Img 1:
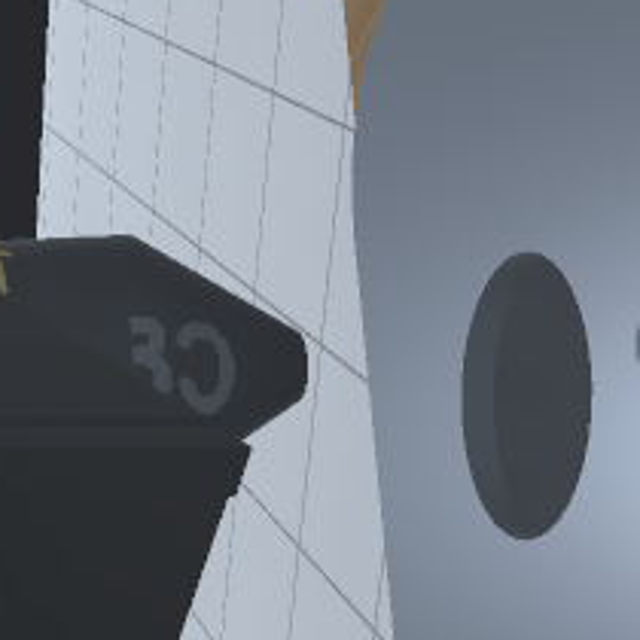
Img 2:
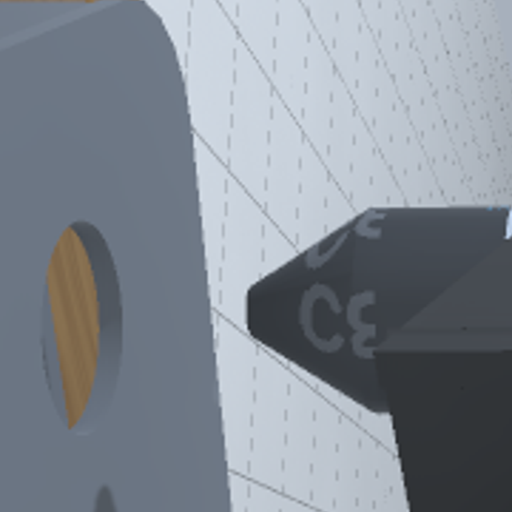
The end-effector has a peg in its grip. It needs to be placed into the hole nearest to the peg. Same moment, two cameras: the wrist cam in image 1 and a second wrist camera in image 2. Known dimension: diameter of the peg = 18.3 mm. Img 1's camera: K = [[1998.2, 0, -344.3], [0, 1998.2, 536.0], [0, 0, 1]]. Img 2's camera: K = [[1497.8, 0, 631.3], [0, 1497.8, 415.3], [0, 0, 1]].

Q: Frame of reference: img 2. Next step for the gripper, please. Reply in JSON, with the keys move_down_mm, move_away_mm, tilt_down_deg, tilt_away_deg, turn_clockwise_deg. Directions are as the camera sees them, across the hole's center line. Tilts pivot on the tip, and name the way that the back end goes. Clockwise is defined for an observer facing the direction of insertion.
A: {"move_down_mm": 1.7, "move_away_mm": -2.2, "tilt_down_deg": 1, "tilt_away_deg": 2, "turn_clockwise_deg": 0}
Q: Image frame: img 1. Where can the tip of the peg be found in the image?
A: x=296, y=366
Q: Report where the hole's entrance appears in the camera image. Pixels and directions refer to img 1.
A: x=521, y=396
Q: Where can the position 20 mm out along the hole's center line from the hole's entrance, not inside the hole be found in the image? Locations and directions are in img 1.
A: x=219, y=403
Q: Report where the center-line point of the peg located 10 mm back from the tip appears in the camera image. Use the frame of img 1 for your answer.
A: x=145, y=373
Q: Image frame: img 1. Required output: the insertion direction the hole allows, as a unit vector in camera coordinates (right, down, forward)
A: [1.00, -0.02, 0.02]
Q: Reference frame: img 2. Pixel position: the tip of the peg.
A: x=253, y=311
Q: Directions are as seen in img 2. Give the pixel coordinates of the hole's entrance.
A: x=84, y=328
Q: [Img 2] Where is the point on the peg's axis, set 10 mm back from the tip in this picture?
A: x=363, y=310
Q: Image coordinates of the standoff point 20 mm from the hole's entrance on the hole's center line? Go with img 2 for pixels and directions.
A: x=310, y=332
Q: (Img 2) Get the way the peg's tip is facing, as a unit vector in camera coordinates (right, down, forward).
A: [-1.00, 0.00, 0.04]
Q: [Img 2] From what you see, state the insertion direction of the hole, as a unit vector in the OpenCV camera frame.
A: [-1.00, -0.02, 0.01]
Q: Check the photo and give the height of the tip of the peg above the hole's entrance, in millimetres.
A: 14.3
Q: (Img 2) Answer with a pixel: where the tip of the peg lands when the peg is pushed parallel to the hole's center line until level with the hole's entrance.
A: x=94, y=309
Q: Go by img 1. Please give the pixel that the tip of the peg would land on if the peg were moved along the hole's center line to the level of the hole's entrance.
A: x=511, y=361
